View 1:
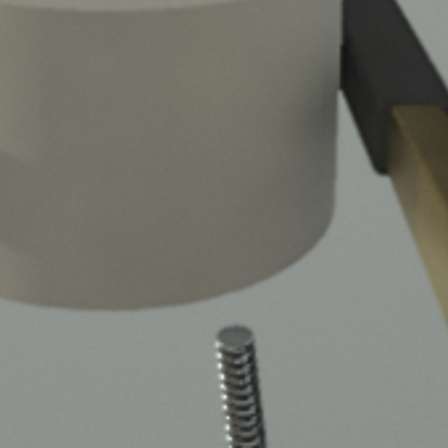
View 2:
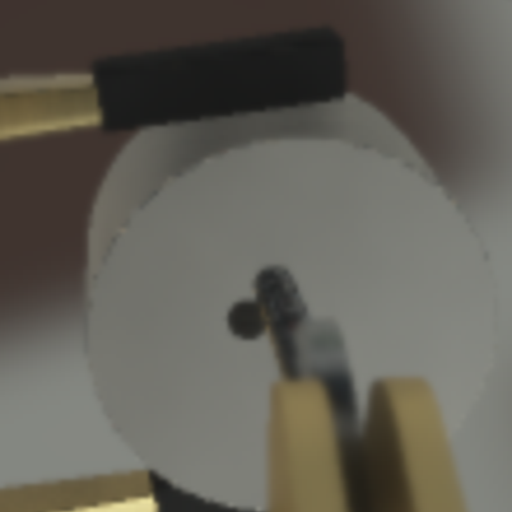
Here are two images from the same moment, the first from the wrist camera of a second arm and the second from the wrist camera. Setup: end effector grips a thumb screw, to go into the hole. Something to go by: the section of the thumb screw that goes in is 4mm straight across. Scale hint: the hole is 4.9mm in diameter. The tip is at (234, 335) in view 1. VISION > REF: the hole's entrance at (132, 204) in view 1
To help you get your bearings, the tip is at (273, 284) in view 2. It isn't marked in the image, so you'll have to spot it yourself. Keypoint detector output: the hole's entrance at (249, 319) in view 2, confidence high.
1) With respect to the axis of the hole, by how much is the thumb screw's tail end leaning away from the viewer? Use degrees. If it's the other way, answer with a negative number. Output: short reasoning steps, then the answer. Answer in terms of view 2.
If it were straight, the thumb screw would be seen about 24° from end-on
It's seen about 17° from end-on
Its tail end leans 24 - 17 = 7° toward the viewer, so its tip points away from the viewer
Answer: -7
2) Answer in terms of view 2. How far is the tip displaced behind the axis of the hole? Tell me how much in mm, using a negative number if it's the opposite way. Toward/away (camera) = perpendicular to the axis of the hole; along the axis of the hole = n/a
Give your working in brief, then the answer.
View 2: tip at (273, 284), hole at (249, 319)
View 1: tip at (234, 335), hole at (132, 204)
Let g be the gap along the axis, d the offset away from view 2's camera, and s the offset to the right in view 2
s ≈ 3.4 mm
In view 2 it looks -2.7 mm out along the axis: 0.43 g + 0.9 d - 0.02 s = -2.7
In view 1 it looks 11.9 mm out along the axis: 0.89 g - 0.06 d - 0.46 s = 11.9
Solving: g = 14.5 mm, d = -9.8 mm
Answer: -9.8
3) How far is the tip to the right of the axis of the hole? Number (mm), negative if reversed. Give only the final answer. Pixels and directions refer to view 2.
+3.4
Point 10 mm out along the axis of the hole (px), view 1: (131, 302)
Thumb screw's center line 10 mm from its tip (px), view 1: (245, 428)
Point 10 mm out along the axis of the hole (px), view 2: (259, 360)
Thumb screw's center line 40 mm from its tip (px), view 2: (336, 450)
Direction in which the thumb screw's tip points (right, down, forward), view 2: [0.00, -0.24, 0.97]
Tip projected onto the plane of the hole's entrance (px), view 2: (256, 230)
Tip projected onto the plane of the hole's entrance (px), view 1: (237, 196)
